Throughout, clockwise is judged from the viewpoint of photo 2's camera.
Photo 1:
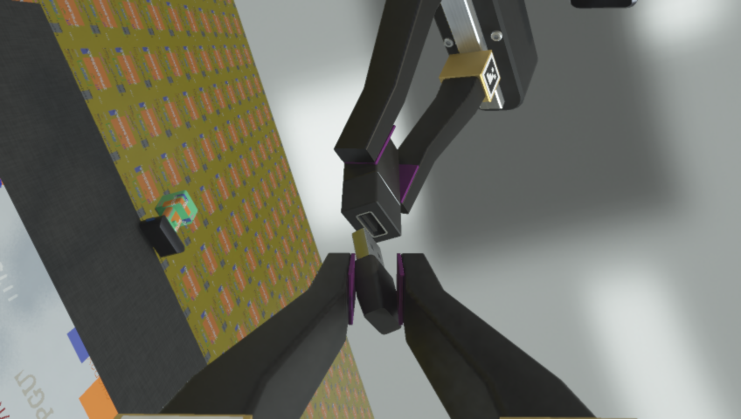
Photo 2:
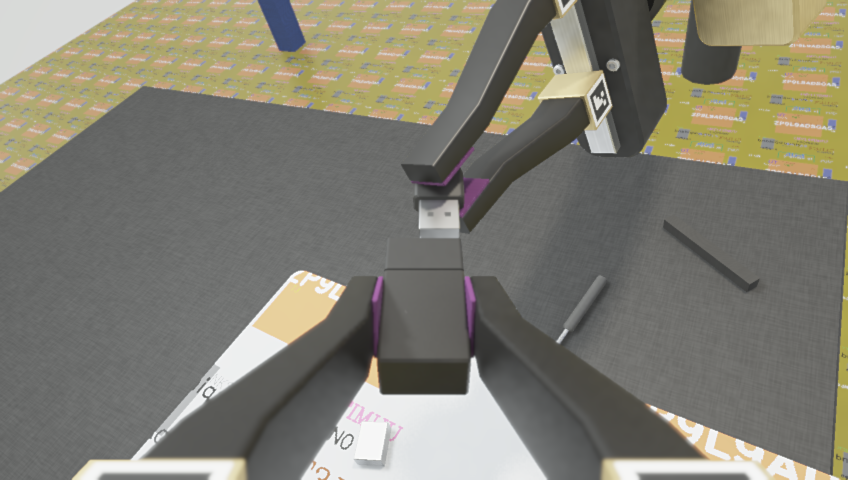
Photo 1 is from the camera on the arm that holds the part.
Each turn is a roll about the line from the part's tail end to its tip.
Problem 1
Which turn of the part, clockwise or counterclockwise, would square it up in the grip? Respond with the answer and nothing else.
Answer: counterclockwise
